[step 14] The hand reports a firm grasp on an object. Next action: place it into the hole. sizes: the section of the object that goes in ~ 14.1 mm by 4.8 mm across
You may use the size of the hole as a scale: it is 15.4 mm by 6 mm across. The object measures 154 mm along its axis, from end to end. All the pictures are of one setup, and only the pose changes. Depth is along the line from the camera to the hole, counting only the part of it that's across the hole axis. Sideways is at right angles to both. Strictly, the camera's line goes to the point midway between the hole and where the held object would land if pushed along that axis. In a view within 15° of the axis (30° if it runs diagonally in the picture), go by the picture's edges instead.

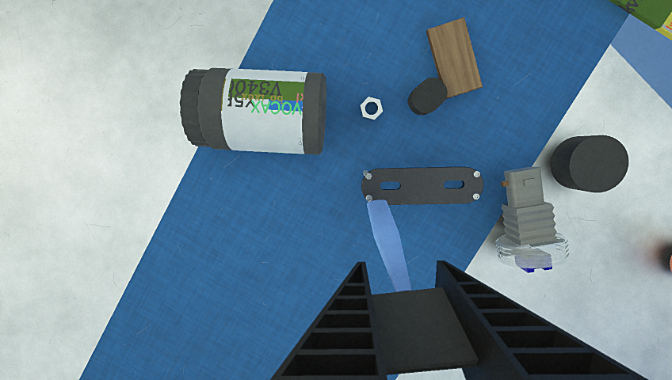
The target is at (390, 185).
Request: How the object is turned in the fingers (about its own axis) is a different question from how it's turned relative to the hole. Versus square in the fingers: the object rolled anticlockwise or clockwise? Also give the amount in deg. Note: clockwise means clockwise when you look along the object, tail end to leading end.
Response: anticlockwise, 6.2°
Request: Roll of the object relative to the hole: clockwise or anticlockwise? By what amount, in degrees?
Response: anticlockwise, 6.2°
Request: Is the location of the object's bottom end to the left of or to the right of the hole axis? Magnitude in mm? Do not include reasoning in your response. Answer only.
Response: left, 11.2 mm
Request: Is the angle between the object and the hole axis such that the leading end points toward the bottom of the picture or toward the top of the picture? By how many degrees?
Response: up, 10.1°
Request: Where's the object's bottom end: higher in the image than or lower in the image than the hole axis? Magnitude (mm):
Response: lower, 10.6 mm

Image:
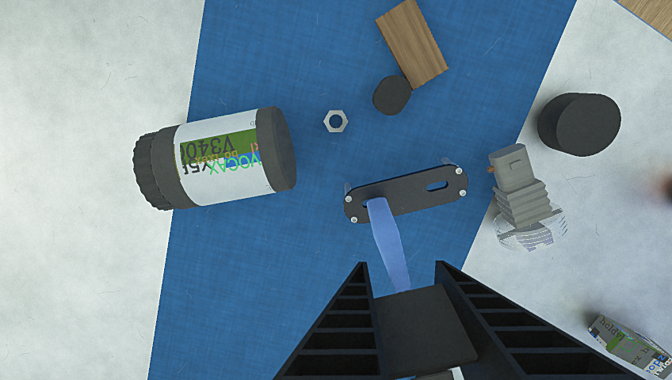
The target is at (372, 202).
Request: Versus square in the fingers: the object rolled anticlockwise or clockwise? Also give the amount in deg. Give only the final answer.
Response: anticlockwise, 13.9°
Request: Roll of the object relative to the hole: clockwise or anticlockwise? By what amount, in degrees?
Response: 0.0°
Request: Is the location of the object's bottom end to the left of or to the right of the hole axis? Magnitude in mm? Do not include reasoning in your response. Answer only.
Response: right, 2.6 mm
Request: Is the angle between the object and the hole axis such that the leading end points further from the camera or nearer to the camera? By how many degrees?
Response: nearer, 0.5°
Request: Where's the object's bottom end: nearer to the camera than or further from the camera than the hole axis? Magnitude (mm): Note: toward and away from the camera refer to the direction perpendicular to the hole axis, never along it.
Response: nearer, 1.0 mm

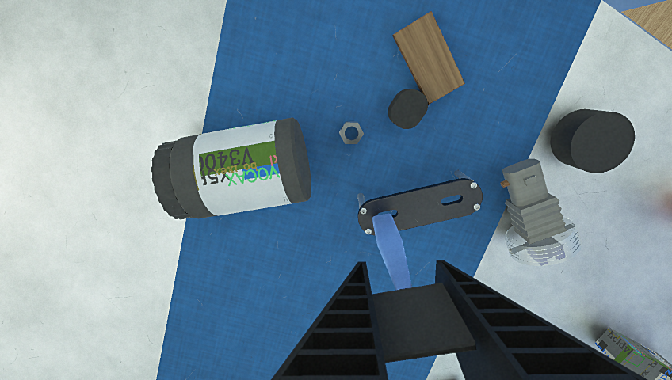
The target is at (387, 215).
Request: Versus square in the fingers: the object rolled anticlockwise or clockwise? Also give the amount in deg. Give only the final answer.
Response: anticlockwise, 10.2°
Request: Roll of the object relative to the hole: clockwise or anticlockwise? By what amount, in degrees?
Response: clockwise, 2.6°
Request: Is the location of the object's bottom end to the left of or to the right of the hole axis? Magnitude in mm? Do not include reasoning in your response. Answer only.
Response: left, 4.2 mm
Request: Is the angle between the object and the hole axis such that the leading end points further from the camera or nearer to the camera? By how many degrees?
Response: further, 6.2°

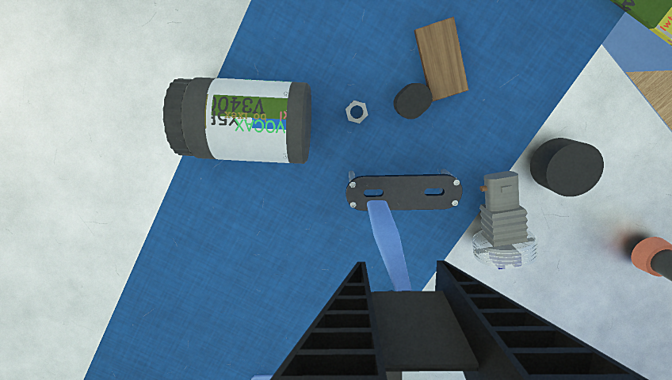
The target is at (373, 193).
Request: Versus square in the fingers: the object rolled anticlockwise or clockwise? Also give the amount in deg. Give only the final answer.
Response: 0.0°
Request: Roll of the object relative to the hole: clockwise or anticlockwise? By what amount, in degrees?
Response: 0.0°
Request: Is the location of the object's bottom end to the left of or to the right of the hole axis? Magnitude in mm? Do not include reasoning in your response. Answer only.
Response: 0.0 mm
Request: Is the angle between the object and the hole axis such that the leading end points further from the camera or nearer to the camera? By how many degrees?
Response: 0.0°
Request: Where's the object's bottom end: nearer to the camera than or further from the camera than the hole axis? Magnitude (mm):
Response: 0.0 mm

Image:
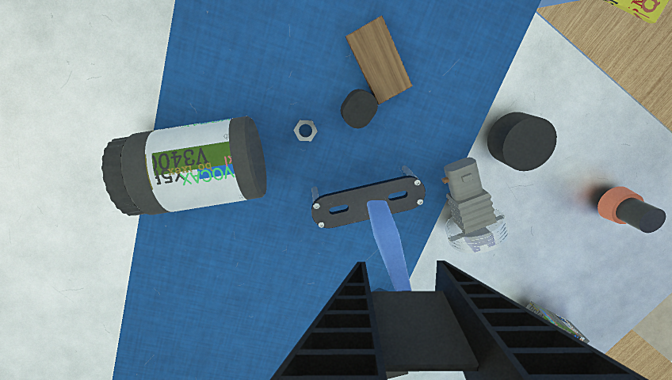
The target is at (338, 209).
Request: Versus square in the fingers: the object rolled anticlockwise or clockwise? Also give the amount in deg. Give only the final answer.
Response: 0.0°
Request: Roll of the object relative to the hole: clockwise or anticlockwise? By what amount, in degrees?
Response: clockwise, 10.8°
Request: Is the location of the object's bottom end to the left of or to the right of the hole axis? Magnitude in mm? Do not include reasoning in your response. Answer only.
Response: right, 27.7 mm
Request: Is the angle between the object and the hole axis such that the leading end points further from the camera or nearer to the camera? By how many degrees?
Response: further, 6.2°
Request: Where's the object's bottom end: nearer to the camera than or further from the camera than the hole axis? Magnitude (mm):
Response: nearer, 3.7 mm

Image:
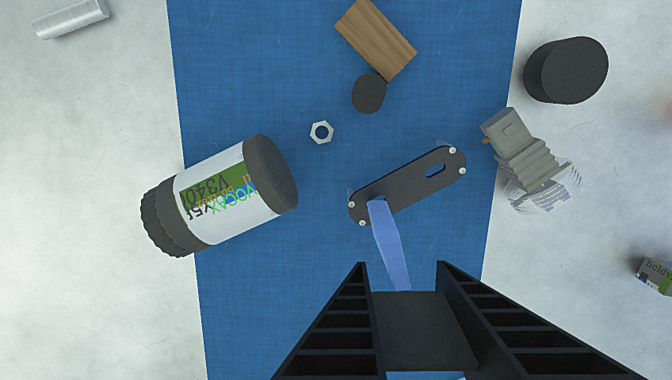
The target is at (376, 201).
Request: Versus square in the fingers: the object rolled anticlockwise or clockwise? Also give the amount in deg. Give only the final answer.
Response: 0.0°
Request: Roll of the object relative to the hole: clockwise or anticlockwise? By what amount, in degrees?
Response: clockwise, 28.5°
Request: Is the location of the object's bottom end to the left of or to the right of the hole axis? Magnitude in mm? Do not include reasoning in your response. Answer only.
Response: right, 0.2 mm
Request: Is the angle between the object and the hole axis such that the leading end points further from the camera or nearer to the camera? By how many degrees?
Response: 0.0°
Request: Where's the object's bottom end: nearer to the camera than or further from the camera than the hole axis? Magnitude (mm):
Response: nearer, 0.1 mm

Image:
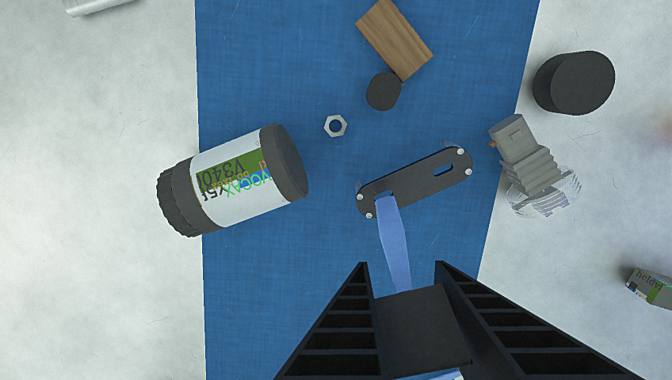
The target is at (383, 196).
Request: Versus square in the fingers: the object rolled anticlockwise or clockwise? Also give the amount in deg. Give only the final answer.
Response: anticlockwise, 16.4°
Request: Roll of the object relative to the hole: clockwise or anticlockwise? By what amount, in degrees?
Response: clockwise, 8.2°
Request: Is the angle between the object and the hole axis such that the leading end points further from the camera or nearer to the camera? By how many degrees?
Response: nearer, 0.2°
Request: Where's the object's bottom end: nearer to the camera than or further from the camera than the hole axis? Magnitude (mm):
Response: nearer, 1.9 mm

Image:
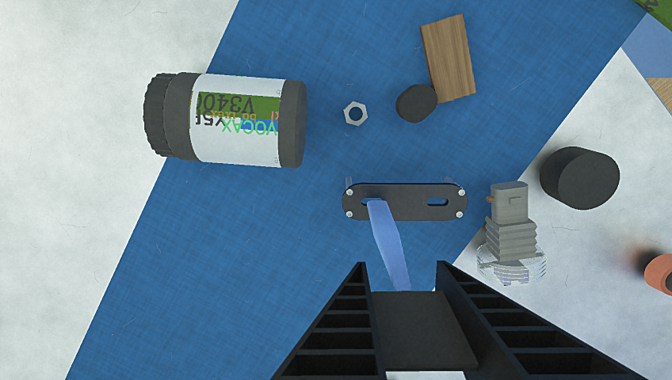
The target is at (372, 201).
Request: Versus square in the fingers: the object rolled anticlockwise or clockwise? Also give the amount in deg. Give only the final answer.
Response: 0.0°
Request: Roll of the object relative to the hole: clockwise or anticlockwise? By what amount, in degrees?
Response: anticlockwise, 1.3°
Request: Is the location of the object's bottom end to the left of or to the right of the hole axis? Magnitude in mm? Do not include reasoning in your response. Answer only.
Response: right, 2.9 mm
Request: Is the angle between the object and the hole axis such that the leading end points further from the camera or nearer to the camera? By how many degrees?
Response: 0.0°
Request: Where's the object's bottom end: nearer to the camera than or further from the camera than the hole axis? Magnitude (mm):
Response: further, 1.0 mm
